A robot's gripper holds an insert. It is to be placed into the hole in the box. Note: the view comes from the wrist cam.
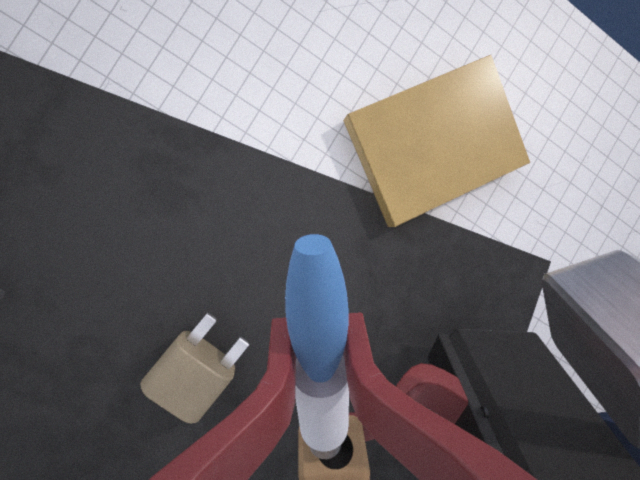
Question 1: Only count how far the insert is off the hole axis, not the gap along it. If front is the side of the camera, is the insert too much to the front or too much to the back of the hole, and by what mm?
Too much to the back, 0.8 mm.
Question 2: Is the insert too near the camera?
No
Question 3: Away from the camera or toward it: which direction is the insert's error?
Away from the camera.
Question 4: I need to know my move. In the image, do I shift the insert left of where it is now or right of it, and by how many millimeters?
Right of it, 3.6 mm
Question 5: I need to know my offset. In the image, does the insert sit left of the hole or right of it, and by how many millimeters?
Left of it, 3.6 mm
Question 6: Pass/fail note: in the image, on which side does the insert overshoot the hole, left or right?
Left
